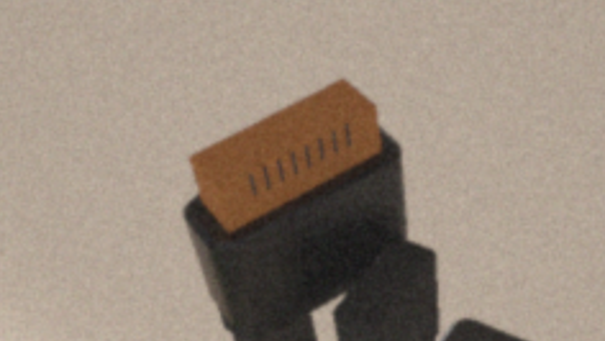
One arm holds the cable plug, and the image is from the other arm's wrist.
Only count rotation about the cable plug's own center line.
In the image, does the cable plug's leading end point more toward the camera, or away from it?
Toward
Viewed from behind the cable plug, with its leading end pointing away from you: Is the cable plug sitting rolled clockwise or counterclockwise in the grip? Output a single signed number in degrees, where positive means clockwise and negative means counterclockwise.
-23
